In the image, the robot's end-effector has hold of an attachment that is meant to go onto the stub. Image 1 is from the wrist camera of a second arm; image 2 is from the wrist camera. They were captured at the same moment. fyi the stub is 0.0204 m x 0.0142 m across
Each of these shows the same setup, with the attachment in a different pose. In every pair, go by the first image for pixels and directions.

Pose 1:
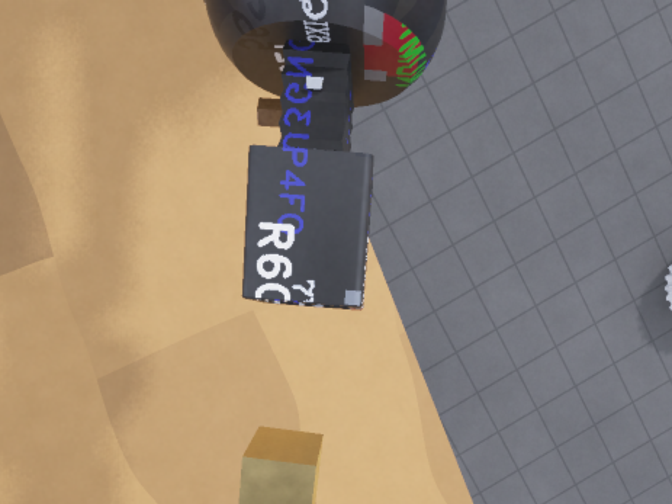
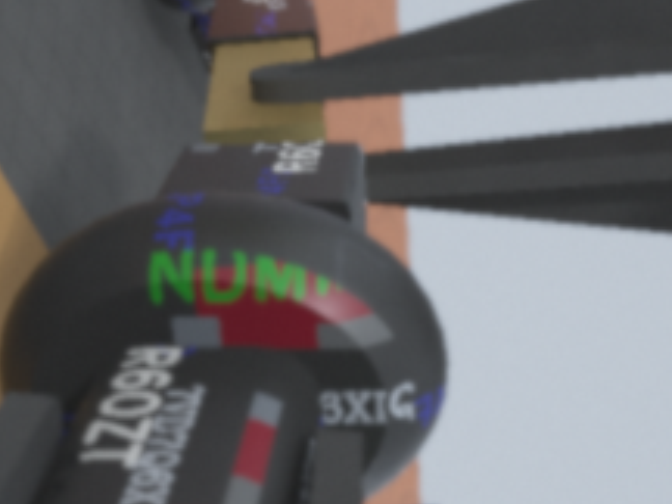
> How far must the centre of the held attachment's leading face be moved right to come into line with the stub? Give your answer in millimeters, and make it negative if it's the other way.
-2
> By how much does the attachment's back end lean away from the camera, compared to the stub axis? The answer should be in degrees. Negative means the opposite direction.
8
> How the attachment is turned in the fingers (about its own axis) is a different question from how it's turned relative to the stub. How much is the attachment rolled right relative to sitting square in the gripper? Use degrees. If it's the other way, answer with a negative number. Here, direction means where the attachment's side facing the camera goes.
10

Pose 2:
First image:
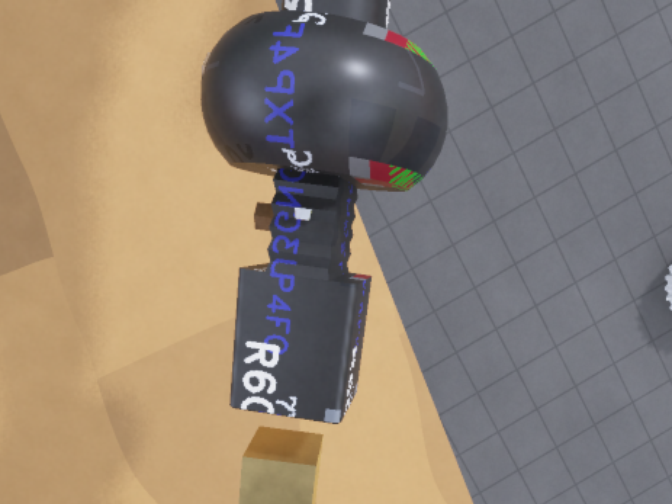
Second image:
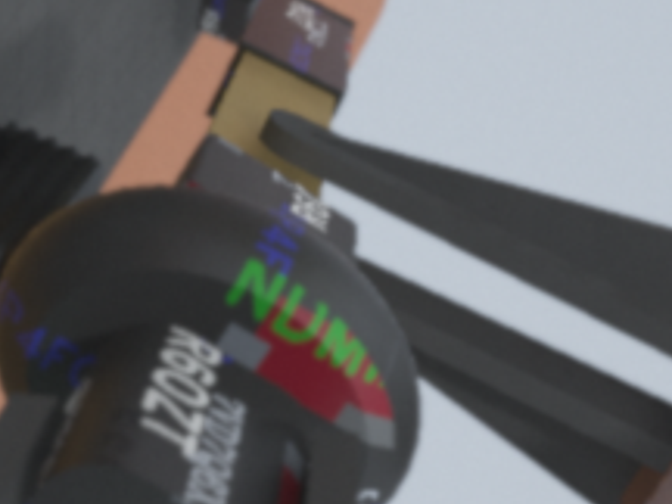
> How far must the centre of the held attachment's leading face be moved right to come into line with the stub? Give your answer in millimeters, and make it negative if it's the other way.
-2
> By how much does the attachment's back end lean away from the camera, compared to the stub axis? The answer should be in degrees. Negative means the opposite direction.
0
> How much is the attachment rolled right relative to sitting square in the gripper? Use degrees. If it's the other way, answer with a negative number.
-26

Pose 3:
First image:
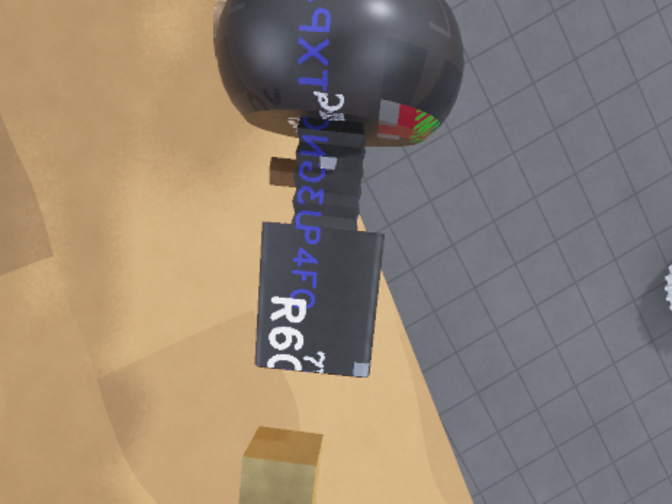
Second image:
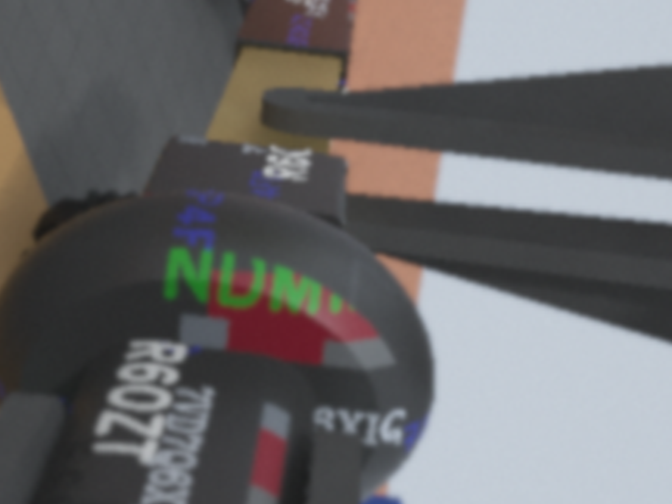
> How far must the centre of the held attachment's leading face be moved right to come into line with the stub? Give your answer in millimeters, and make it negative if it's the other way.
-4
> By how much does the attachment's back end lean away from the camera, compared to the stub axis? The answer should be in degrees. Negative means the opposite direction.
0
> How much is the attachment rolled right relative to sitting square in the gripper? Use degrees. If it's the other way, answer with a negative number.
0

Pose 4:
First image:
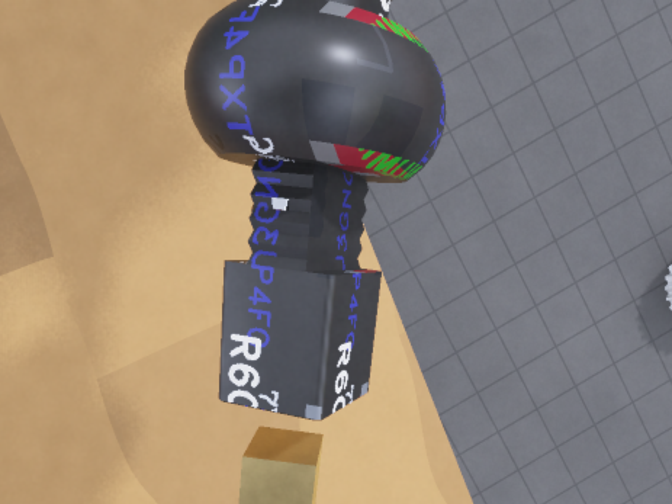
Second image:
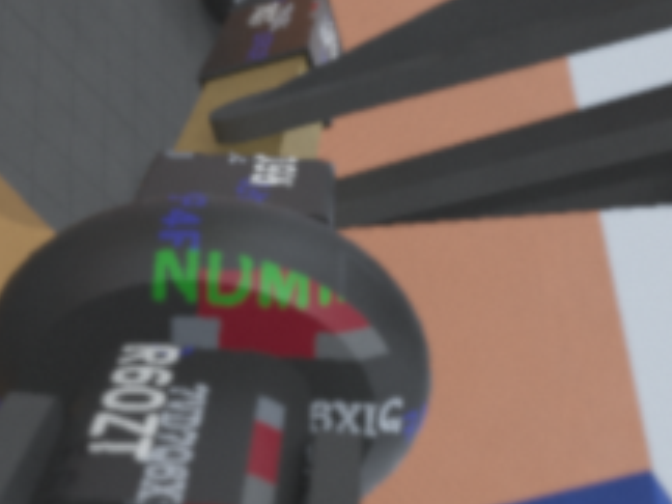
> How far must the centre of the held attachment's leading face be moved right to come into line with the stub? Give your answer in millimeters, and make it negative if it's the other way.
-1
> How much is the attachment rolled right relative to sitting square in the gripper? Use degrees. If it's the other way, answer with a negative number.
4
